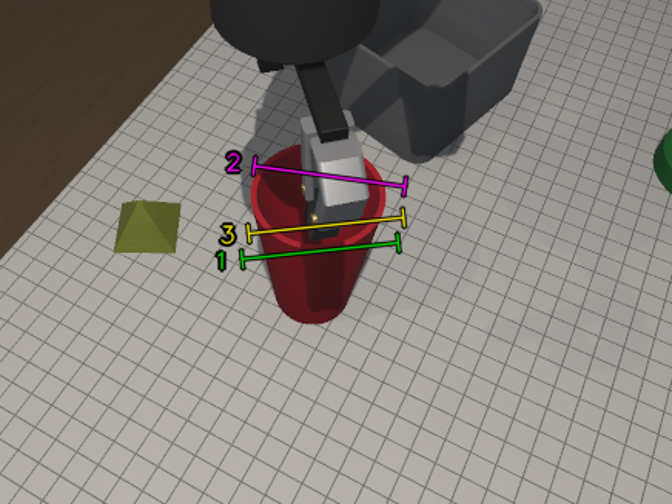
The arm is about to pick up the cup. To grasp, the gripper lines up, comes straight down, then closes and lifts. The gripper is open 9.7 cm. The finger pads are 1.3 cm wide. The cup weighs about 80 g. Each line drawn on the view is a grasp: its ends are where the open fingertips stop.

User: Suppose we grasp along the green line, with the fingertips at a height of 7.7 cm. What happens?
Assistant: It's held firmly, and lifts cleanly.
